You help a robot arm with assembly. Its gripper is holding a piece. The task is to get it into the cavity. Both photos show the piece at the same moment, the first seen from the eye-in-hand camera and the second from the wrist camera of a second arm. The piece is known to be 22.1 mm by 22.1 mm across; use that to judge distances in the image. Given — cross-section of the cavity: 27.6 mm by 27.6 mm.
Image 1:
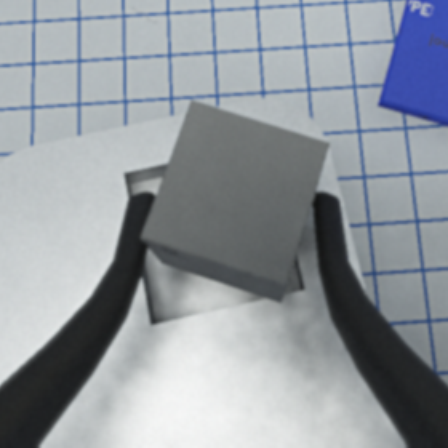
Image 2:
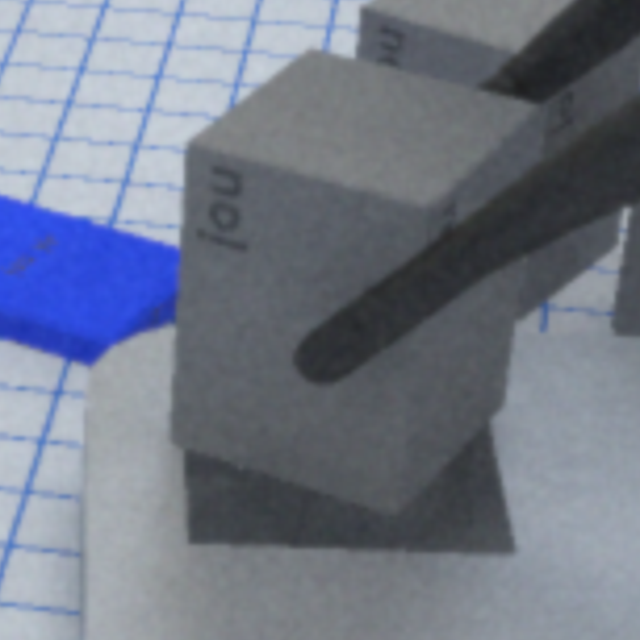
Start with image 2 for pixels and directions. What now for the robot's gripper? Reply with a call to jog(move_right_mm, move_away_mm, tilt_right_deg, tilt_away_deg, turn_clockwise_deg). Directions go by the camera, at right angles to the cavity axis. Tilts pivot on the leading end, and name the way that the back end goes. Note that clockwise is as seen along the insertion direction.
jog(0.6, -5.3, 1, 0, -31)

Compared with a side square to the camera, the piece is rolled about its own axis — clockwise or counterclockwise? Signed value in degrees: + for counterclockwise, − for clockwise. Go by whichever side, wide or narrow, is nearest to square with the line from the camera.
-24

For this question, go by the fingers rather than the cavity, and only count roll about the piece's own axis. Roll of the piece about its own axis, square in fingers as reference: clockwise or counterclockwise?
clockwise

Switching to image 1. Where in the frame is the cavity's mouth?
[212, 230]

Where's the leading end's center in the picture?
[241, 223]

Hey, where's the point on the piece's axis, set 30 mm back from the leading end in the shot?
[236, 189]

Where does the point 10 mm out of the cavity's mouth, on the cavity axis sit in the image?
[209, 221]

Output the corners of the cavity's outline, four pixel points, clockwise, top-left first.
[123, 172], [270, 140], [305, 290], [150, 325]

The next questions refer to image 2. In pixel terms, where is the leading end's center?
[337, 426]

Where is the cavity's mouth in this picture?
[340, 462]

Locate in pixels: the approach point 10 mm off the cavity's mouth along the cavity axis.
[351, 365]

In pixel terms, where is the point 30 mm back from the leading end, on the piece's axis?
[365, 124]

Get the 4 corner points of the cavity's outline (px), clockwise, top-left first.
[179, 377], [482, 387], [517, 555], [187, 543]

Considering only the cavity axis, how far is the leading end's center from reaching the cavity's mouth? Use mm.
0.5 mm

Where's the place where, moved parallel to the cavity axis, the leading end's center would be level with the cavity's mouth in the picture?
[337, 431]

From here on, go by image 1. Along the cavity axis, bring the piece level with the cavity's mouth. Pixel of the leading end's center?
[241, 223]
